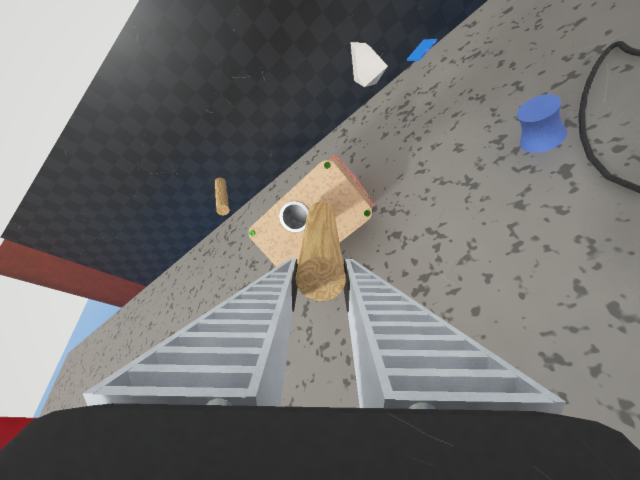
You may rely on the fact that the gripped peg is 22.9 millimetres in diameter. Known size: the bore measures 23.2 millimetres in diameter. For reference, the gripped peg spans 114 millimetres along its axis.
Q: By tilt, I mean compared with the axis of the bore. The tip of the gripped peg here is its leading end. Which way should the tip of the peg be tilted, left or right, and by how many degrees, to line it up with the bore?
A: Right, 8 degrees
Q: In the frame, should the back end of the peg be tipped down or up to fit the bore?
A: up
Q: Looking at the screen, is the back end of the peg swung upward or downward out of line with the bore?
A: downward
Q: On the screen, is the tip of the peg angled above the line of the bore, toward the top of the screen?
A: Yes
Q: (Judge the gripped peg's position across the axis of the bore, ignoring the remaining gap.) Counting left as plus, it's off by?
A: -25.4 mm
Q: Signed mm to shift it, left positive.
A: 25.4 mm
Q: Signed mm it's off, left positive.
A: -25.4 mm
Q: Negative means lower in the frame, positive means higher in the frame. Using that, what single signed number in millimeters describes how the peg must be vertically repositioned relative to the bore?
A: -4.7 mm
